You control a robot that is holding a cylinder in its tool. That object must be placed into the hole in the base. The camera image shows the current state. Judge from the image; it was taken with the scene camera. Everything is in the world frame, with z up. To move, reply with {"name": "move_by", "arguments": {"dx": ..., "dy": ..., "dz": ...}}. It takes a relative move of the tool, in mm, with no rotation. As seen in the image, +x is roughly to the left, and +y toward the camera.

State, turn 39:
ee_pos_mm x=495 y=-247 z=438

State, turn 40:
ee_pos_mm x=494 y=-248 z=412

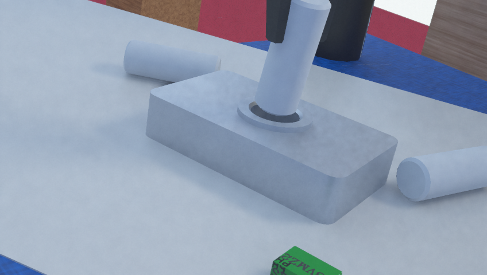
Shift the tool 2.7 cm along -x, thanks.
{"name": "move_by", "arguments": {"dx": -27, "dy": 0, "dz": 0}}
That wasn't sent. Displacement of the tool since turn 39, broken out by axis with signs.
x=-1 y=-1 z=-26
